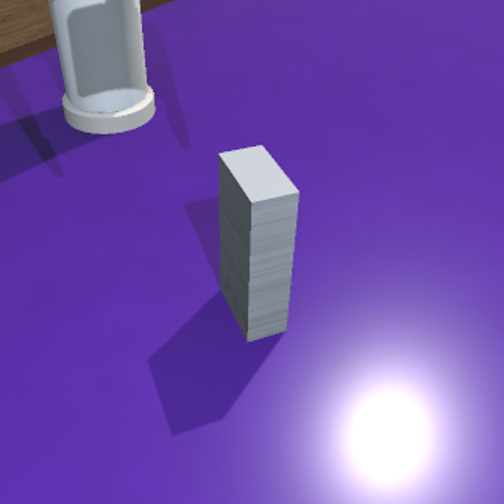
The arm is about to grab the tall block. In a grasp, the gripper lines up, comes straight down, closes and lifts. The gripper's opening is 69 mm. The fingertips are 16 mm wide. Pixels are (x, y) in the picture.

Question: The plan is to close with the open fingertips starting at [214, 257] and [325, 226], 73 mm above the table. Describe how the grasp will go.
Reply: It's held firmly, and lifts cleanly.
